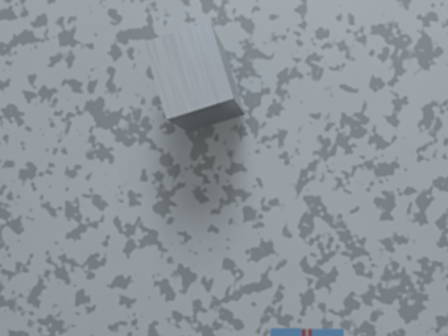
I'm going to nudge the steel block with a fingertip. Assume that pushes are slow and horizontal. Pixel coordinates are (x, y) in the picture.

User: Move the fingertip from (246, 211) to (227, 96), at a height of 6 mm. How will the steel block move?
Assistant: It slides, and turns counterclockwise by about 15° (seen from above).
